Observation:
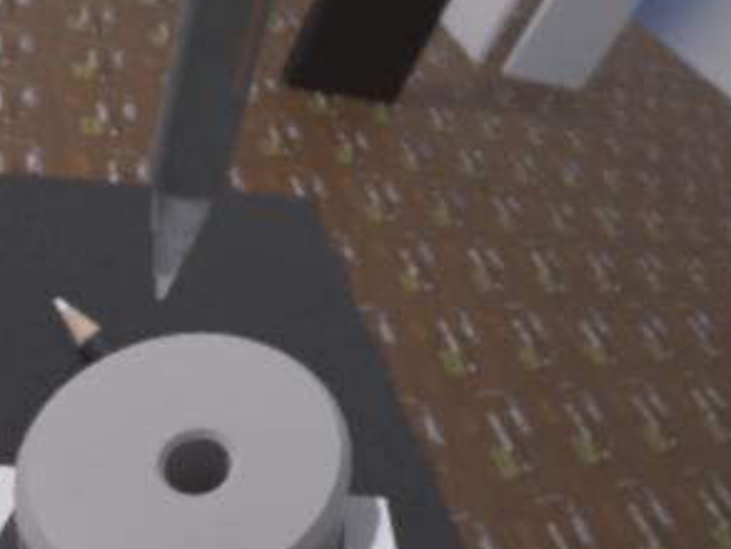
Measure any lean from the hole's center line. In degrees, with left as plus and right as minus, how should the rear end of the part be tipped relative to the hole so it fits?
+9.7°
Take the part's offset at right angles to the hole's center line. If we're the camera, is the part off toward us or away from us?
toward us
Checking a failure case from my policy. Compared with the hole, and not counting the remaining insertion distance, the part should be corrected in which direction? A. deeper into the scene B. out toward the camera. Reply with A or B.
A
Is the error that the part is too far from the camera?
No
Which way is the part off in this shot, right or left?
It's off to the left.
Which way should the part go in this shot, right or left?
It should go right.
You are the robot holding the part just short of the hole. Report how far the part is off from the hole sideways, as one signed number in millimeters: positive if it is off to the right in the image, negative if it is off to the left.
-5 mm
